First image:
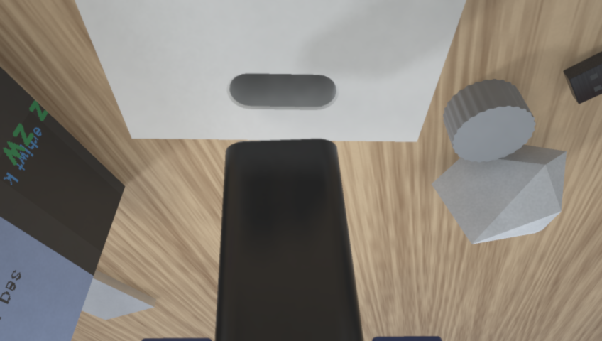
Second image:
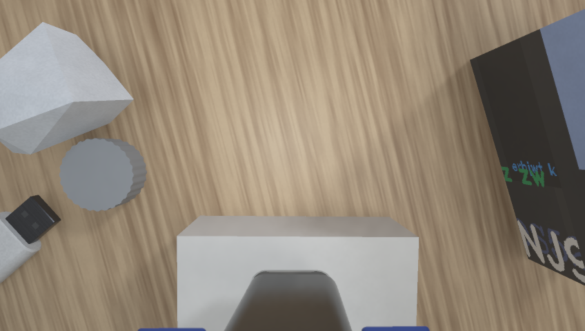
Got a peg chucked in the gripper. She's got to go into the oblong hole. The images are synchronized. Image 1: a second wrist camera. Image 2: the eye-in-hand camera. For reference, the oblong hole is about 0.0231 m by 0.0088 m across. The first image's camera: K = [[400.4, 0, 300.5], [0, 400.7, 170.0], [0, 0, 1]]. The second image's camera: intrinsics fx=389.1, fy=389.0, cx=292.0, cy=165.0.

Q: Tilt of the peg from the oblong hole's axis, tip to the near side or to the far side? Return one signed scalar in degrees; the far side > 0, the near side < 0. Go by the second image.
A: 7
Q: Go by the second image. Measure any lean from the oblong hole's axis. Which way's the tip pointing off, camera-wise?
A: Away from the camera.
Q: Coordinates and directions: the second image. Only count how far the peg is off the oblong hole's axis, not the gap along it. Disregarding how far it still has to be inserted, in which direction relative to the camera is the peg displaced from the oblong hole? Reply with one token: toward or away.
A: toward
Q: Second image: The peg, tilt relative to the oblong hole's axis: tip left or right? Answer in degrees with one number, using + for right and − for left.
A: 3
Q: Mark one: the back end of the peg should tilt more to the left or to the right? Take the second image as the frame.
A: right
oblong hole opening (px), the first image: (283, 92)
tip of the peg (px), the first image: (281, 149)
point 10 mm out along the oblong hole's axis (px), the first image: (282, 124)
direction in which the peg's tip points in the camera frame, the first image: [-0.06, -0.83, 0.56]
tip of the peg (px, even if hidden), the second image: (293, 289)
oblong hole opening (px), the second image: (291, 286)
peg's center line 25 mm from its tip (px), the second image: (289, 324)
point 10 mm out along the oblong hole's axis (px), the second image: (292, 300)
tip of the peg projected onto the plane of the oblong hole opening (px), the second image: (292, 272)
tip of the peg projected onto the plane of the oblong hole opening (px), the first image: (282, 106)
